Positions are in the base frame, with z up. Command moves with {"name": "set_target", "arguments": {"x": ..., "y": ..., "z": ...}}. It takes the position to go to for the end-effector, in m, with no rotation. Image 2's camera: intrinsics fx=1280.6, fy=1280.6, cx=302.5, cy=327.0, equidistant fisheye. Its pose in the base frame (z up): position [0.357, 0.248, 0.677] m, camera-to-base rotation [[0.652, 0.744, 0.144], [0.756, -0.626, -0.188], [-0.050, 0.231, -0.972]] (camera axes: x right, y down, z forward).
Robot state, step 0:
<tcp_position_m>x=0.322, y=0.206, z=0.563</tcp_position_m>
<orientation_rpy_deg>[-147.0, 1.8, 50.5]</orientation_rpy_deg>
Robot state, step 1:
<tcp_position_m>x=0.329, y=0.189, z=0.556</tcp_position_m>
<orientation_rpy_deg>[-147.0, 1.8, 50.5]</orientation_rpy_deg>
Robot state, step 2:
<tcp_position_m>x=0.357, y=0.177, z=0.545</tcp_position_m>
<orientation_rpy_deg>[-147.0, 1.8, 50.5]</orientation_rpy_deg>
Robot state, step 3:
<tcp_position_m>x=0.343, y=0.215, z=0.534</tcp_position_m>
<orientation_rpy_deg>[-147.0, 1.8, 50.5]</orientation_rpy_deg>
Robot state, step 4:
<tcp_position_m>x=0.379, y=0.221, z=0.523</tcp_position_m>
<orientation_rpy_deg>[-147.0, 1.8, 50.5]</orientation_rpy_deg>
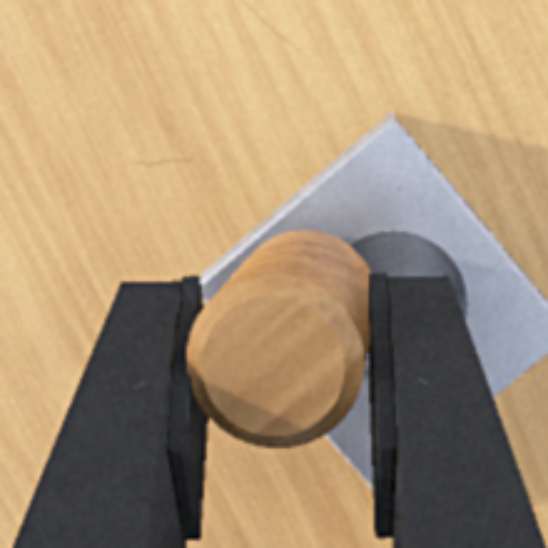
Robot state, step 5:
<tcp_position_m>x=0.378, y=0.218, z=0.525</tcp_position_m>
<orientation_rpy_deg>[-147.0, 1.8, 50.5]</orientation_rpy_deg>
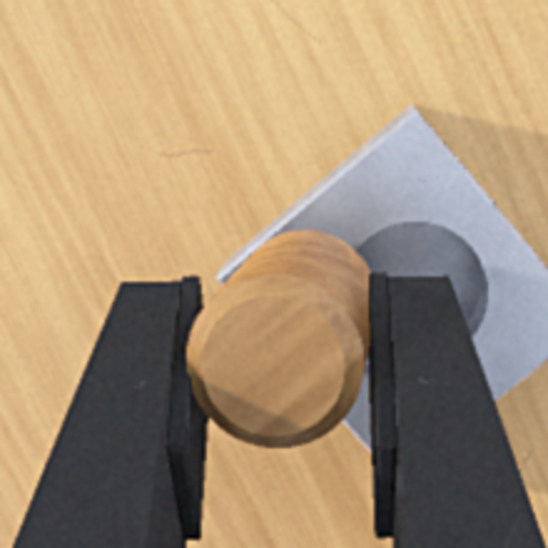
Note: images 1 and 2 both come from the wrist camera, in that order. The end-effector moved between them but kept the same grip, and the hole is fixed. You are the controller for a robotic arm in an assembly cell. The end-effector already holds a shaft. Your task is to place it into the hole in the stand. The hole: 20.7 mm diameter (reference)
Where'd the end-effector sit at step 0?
x=0.322, y=0.206, z=0.563

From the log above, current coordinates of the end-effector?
x=0.378, y=0.218, z=0.525

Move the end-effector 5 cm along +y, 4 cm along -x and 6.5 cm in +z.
{"name": "set_target", "arguments": {"x": 0.338, "y": 0.268, "z": 0.590}}
